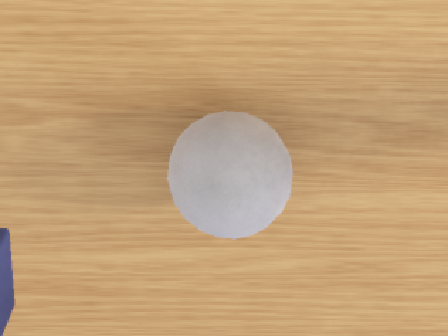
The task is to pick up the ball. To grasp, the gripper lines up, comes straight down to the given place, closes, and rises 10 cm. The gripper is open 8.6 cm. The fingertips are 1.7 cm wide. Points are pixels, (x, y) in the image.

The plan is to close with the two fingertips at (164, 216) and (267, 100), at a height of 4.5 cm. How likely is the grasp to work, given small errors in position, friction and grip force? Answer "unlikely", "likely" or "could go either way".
could go either way
